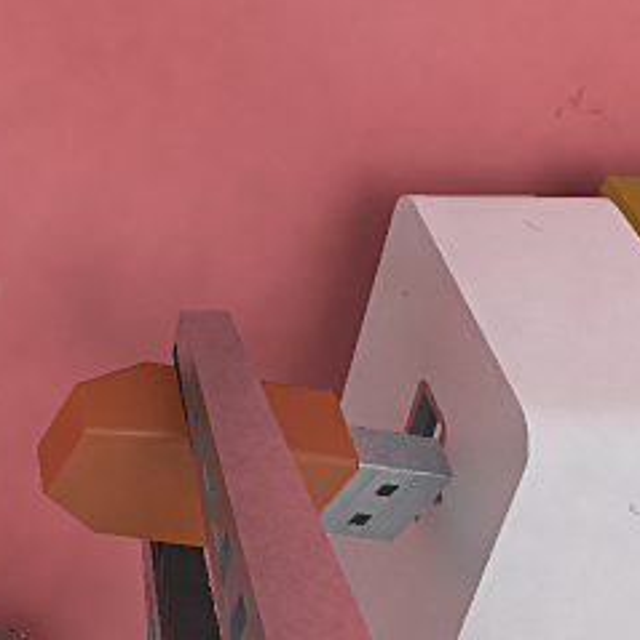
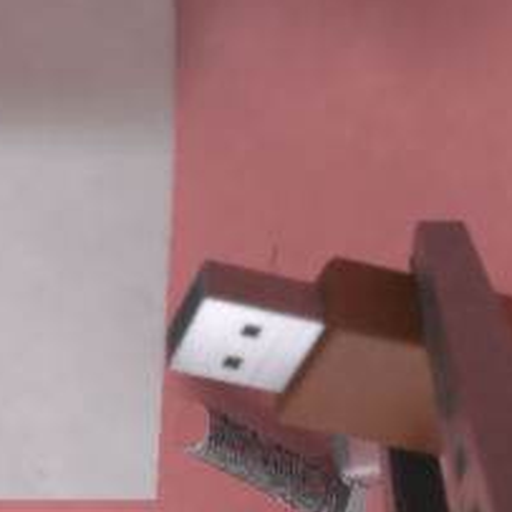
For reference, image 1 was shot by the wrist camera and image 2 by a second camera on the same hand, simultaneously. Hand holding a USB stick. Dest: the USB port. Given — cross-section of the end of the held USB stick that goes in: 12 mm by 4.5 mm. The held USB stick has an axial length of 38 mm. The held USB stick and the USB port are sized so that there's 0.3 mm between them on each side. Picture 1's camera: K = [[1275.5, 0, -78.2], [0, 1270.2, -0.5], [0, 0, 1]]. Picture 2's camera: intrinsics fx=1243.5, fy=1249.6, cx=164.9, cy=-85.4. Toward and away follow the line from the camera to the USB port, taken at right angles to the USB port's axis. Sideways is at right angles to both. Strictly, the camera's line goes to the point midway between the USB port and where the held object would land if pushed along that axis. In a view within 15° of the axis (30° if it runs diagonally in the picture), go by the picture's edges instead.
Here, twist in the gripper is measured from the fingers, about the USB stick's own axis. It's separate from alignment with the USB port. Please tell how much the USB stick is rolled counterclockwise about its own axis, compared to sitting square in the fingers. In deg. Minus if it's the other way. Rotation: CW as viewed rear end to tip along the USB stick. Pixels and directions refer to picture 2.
0
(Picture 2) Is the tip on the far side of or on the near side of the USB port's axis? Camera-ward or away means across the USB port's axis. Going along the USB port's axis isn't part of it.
Near side
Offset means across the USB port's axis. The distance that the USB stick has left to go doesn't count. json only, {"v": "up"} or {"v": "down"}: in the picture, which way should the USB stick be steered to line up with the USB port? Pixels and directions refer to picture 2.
{"v": "up"}
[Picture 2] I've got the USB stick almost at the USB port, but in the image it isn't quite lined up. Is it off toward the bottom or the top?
bottom
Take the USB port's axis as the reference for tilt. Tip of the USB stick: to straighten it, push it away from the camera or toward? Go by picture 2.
Away
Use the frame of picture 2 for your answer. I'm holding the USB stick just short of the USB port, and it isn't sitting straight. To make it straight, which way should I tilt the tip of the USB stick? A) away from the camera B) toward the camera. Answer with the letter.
A
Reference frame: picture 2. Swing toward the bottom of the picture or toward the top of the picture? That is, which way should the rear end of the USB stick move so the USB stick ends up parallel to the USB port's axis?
Up
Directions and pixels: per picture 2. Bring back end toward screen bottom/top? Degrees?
Toward screen top, 11°
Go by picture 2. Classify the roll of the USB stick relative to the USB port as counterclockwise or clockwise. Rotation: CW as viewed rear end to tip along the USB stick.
Clockwise
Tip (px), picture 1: [415, 491]
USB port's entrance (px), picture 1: [419, 450]
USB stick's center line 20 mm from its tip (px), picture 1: [235, 464]
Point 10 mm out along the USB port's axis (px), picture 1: [323, 449]
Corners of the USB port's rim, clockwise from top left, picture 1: [424, 388], [442, 428], [414, 511], [397, 470]
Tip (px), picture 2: [184, 314]
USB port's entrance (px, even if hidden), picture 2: [159, 260]
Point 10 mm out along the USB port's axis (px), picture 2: [261, 261]
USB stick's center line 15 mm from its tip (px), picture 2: [331, 345]
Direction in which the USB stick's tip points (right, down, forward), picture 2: [-0.95, -0.25, -0.16]
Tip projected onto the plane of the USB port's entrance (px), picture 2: [159, 314]
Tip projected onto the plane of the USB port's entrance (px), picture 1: [439, 491]
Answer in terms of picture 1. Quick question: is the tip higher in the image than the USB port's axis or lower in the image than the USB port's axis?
Lower
